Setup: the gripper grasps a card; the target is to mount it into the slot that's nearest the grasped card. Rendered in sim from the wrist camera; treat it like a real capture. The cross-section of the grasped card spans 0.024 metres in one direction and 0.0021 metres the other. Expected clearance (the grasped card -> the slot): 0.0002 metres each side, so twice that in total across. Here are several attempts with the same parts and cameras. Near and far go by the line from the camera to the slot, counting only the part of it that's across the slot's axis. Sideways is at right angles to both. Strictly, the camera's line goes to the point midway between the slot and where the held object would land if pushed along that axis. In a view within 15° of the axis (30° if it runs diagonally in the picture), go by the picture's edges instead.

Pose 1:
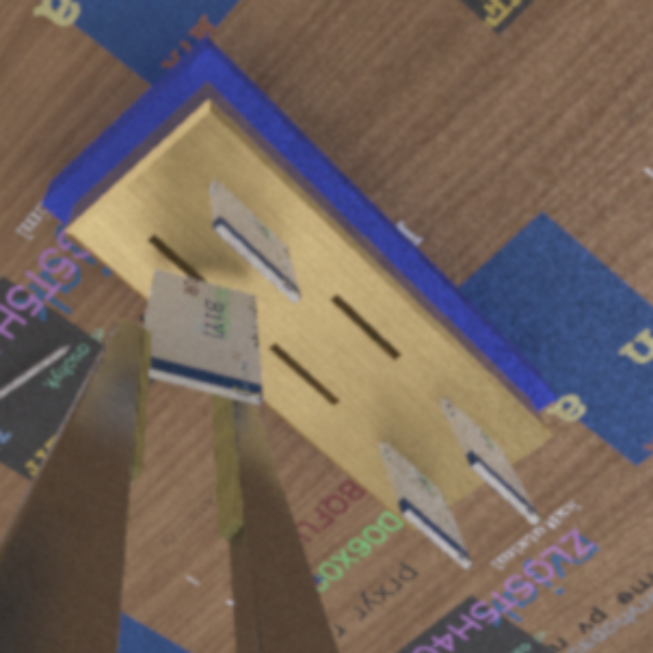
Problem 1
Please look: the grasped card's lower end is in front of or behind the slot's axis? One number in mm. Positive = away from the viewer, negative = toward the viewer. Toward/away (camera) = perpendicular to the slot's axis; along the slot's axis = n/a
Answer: +2.0
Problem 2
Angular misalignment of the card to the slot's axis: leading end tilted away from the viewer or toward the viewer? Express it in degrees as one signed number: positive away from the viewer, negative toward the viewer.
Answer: +1
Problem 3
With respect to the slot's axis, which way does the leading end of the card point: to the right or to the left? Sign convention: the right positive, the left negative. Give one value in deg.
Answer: +3
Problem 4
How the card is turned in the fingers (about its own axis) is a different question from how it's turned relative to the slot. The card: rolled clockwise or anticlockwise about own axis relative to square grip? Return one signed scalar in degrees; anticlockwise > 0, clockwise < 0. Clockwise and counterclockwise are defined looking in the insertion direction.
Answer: +20

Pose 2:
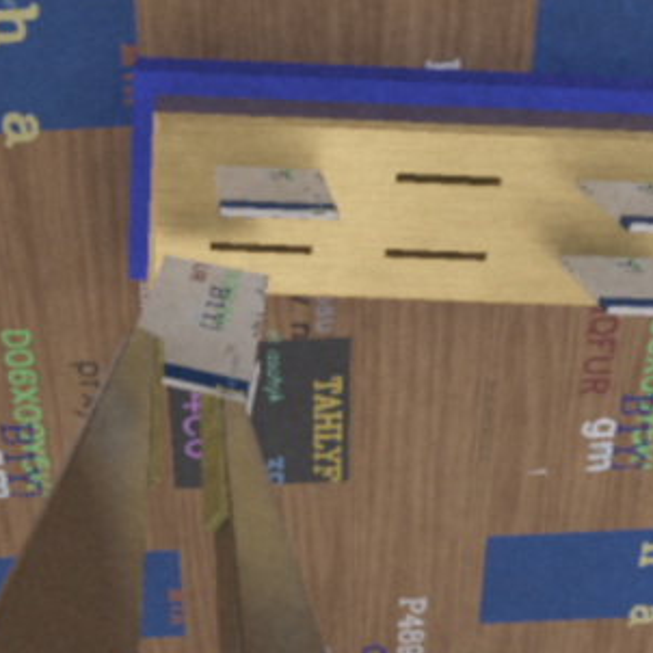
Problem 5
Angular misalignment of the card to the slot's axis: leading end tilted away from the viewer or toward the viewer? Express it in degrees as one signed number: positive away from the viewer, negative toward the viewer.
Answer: -7
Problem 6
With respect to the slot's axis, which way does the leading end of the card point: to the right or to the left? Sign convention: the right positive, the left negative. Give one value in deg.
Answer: +15
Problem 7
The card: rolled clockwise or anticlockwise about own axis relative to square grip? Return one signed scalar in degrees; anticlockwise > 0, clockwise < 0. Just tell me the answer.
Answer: +32

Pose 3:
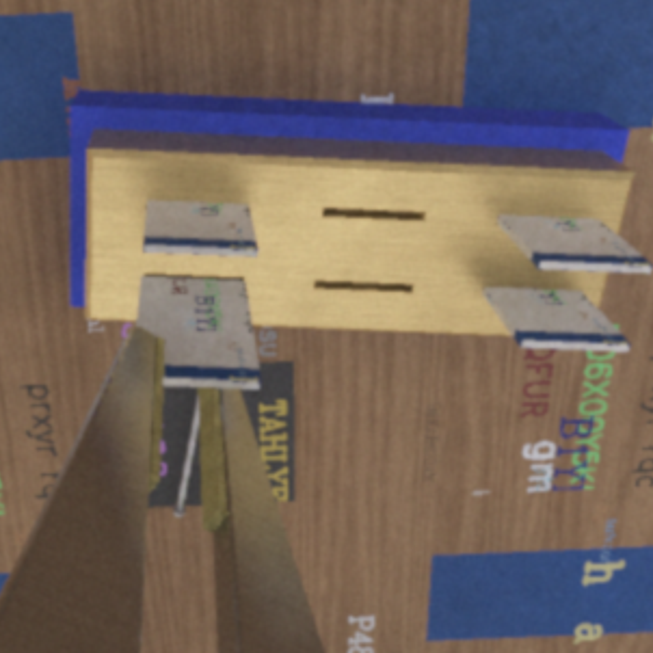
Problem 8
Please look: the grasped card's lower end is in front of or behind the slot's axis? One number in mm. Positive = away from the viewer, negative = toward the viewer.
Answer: -5.0
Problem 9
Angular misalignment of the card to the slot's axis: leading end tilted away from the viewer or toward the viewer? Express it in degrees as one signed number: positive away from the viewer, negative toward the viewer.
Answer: 0
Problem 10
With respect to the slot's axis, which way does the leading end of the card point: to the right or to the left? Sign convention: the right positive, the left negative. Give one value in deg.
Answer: 0
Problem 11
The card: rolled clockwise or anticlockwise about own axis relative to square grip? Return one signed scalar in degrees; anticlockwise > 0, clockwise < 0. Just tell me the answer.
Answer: +31

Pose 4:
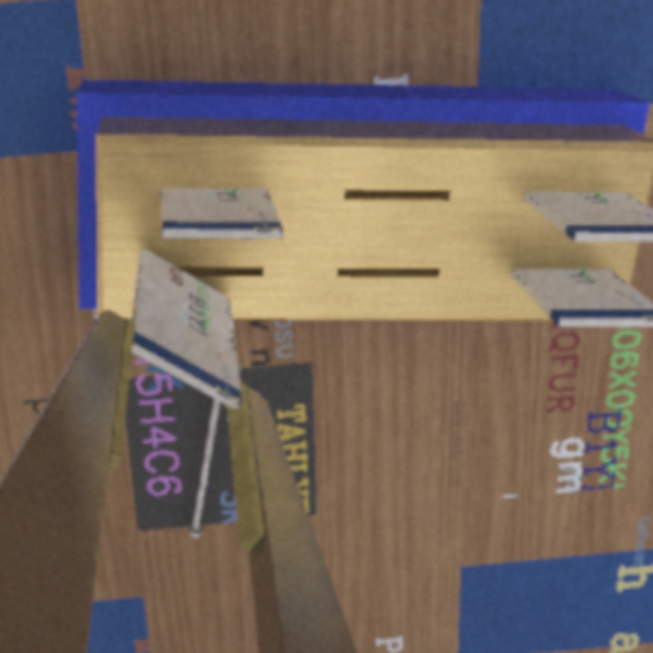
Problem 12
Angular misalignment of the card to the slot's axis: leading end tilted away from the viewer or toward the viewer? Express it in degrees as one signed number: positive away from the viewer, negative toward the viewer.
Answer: -3
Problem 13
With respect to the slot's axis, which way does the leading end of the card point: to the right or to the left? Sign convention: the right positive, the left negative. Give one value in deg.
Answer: +2
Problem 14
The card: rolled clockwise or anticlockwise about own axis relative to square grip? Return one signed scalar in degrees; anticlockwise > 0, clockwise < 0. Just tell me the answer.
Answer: 0

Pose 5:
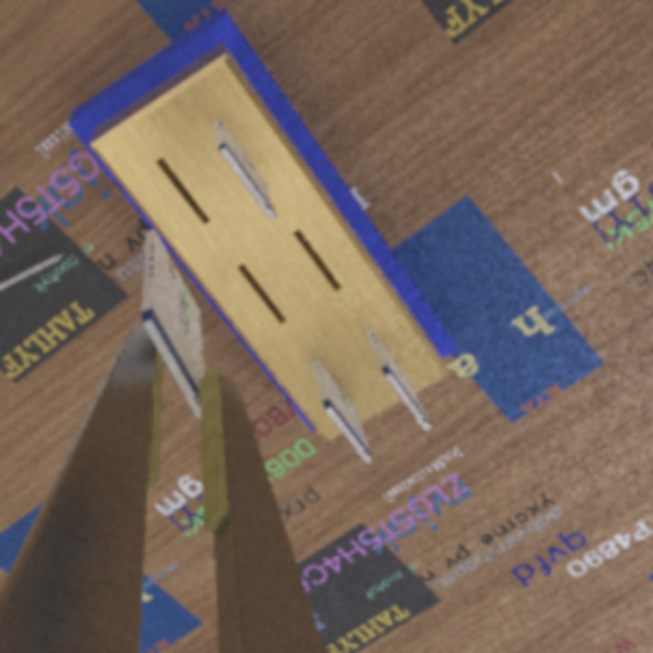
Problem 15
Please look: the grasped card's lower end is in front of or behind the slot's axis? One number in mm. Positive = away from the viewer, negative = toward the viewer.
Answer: +0.2
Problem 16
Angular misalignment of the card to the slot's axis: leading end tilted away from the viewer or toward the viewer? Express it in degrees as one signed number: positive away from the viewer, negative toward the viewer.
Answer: 0
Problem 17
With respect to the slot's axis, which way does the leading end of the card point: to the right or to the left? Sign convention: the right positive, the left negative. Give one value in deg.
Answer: 0
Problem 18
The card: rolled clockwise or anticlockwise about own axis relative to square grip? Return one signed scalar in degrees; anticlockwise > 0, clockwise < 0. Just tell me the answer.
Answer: -30

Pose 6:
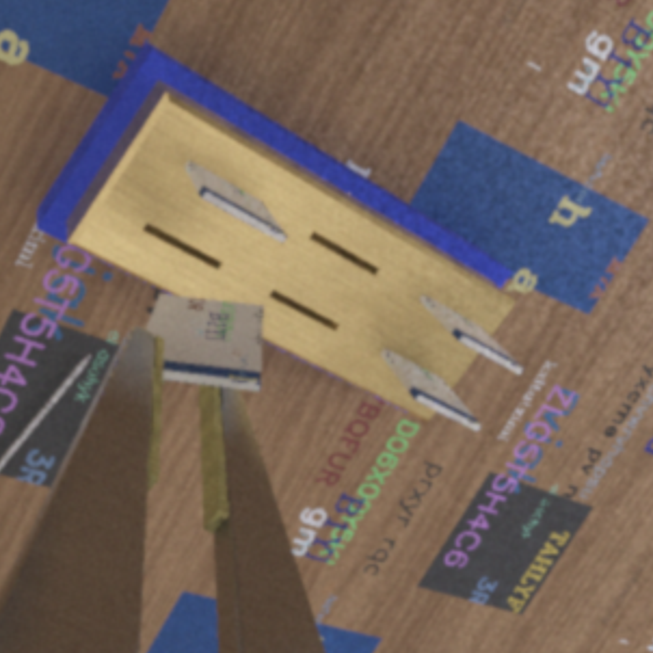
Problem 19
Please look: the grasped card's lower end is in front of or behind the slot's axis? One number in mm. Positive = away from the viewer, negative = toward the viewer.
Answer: +3.2
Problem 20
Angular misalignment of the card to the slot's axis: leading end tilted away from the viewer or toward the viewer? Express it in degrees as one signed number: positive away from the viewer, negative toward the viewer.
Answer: +14
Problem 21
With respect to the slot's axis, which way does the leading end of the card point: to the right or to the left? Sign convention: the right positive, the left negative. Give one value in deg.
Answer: +15
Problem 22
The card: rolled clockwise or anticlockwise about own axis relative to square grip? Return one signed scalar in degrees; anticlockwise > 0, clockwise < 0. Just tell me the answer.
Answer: +31

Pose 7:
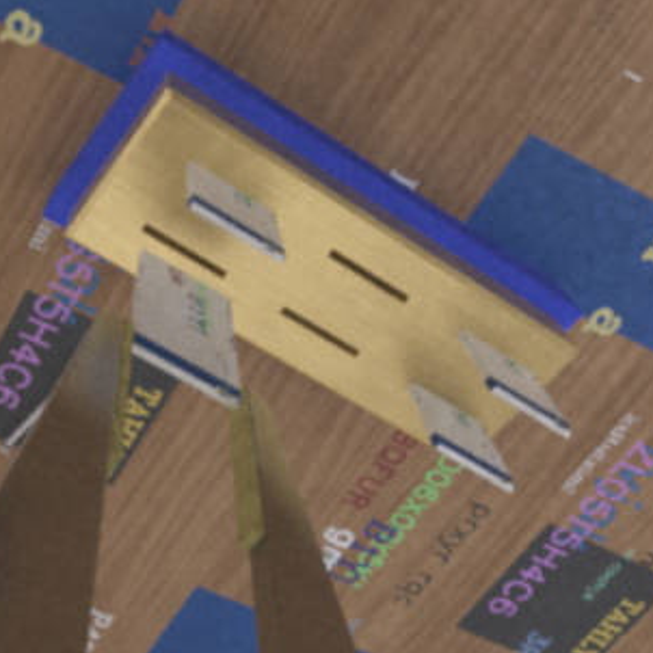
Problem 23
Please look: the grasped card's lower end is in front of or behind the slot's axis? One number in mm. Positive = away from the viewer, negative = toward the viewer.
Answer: 0.0
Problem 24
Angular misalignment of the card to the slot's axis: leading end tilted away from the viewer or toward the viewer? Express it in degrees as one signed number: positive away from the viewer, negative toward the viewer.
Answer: 0
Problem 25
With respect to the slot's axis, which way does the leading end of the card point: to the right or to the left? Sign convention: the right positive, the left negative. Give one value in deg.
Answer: 0
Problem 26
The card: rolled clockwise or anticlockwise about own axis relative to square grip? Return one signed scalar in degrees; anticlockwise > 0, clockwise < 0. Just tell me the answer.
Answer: 0

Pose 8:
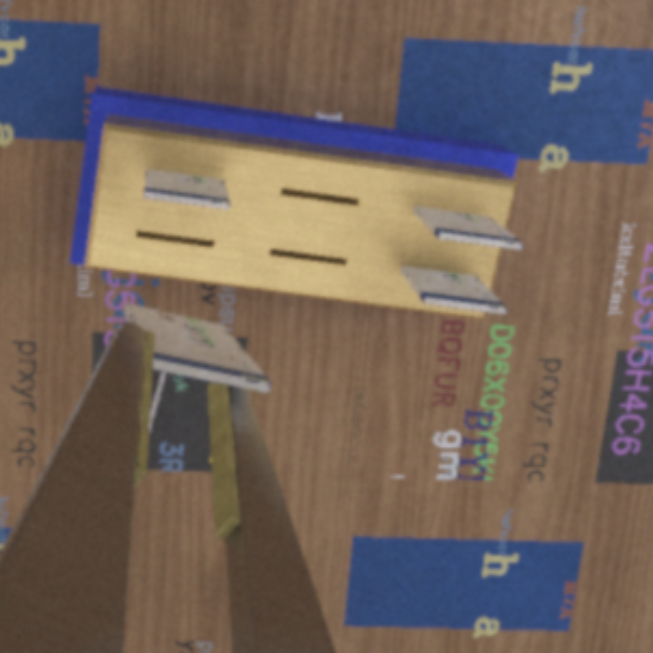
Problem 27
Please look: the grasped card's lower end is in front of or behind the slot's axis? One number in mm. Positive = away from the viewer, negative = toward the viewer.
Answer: -2.7
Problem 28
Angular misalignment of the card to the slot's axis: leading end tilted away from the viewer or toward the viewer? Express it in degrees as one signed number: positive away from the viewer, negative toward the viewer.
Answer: +10
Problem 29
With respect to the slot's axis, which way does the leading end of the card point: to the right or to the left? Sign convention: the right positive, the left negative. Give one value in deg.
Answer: -12
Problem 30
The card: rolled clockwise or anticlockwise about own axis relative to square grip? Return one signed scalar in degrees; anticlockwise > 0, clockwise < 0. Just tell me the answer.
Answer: +16
